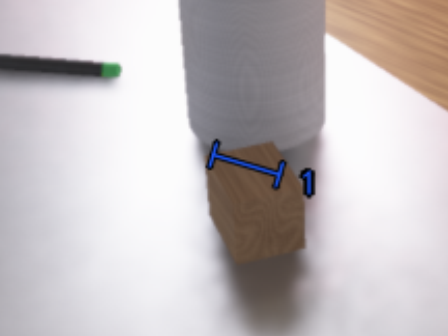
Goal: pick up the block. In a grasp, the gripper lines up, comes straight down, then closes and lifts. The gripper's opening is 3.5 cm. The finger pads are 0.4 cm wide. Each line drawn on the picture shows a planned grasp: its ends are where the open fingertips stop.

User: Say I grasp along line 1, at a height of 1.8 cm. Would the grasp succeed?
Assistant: No.
